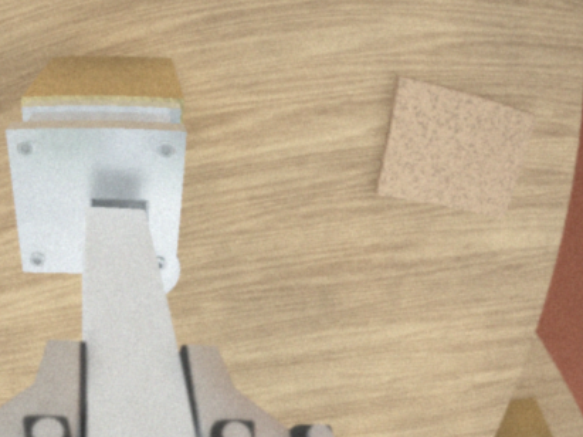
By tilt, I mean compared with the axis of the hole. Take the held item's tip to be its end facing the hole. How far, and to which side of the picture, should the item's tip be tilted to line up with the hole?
6° to the right

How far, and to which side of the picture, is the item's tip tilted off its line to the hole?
6° to the left

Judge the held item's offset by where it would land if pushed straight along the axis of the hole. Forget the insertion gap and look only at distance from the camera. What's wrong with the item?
Too close to the camera.

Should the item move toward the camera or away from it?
away

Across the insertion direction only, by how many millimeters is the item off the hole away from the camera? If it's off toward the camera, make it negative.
-5 mm

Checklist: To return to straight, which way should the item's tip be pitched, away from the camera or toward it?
The tip should be pitched 4° toward the camera.

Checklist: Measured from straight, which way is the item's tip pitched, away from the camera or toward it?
The tip is pitched 4° away from the camera.

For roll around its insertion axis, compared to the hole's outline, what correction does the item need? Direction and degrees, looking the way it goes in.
Counterclockwise 4°

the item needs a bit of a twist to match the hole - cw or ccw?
ccw

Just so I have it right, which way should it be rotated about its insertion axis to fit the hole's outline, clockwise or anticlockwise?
Anticlockwise

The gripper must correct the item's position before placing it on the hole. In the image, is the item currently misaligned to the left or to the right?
To the left
